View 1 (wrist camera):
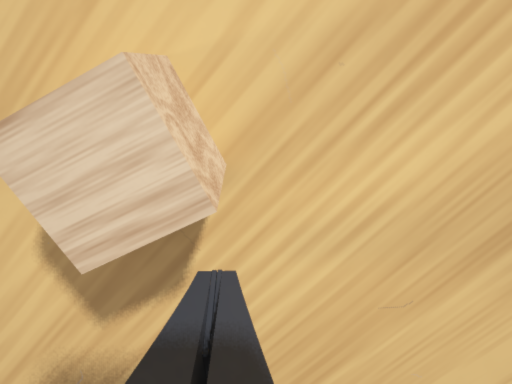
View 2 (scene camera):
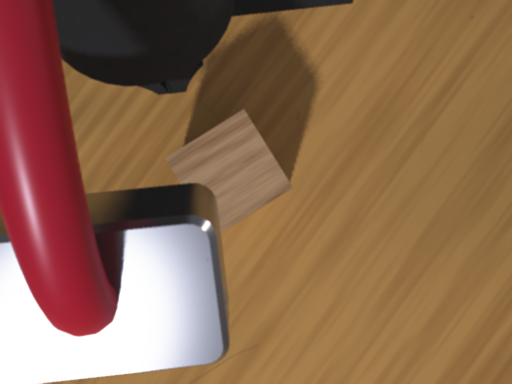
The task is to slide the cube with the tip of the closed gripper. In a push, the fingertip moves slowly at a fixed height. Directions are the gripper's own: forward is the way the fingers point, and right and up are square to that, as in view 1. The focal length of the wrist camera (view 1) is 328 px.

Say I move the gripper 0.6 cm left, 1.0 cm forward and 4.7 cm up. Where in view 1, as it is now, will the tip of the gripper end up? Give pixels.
(185, 129)

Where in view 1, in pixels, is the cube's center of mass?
(128, 154)

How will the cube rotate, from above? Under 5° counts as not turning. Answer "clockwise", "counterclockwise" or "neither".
counterclockwise
